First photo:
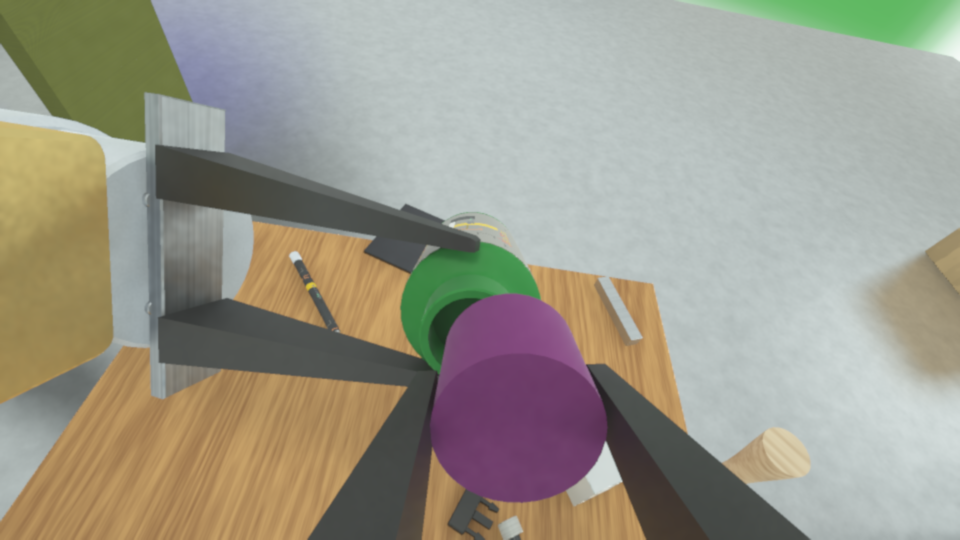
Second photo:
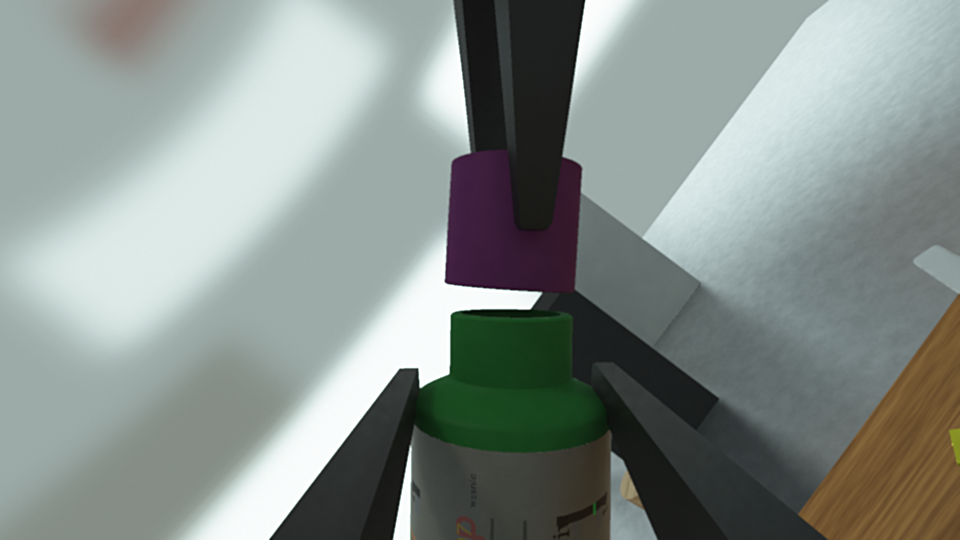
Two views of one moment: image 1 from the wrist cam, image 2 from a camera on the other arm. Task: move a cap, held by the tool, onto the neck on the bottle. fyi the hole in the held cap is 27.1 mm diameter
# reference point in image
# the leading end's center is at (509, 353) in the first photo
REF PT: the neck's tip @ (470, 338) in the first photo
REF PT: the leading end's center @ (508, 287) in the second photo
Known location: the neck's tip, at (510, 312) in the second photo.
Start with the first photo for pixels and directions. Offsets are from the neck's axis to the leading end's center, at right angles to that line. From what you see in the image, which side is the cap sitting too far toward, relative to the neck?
The right
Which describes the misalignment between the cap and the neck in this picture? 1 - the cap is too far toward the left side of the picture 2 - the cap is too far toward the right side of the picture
2
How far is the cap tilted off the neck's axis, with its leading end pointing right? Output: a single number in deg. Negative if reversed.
2
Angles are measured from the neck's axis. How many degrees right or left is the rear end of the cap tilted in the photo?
2° left.
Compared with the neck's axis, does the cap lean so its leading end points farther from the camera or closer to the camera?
closer
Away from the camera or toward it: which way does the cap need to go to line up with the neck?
toward
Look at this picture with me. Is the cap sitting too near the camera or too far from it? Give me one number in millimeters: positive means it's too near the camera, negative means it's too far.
-2.4 mm
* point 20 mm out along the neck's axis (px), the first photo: (470, 378)
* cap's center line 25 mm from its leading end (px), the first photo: (516, 420)
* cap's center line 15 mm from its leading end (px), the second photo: (512, 224)
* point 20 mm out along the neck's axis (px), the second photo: (511, 220)
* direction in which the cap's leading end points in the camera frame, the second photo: [-0.06, 1.00, 0.00]
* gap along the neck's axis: 5.2 mm
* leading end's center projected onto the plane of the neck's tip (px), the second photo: (508, 309)
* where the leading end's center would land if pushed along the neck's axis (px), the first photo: (507, 344)
